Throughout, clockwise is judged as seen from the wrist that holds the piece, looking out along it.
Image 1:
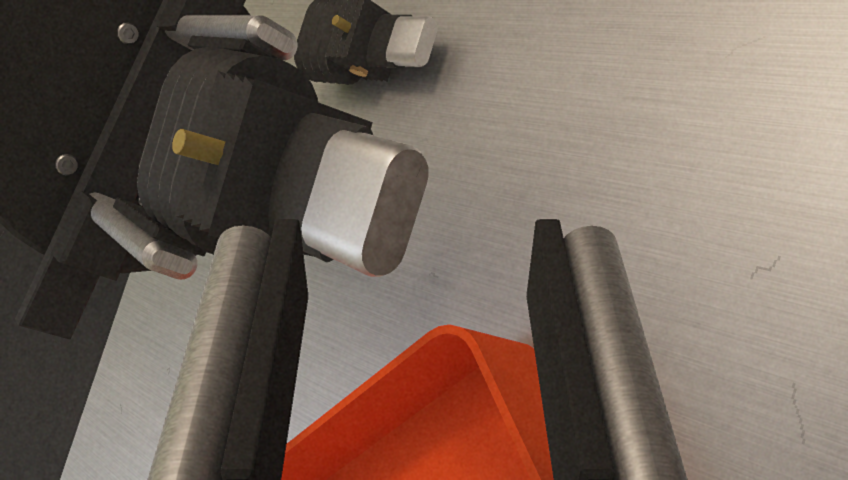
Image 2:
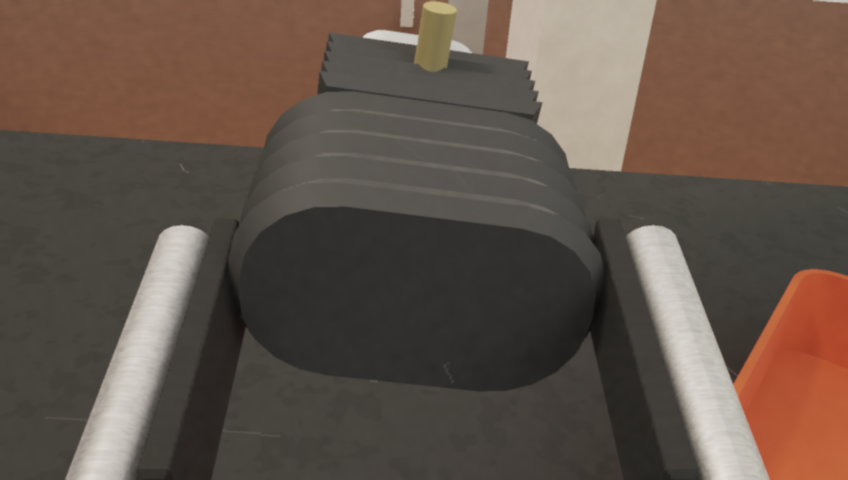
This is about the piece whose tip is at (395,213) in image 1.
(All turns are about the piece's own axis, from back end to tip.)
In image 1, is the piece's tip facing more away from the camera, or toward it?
toward

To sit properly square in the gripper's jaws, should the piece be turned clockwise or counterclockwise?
counterclockwise
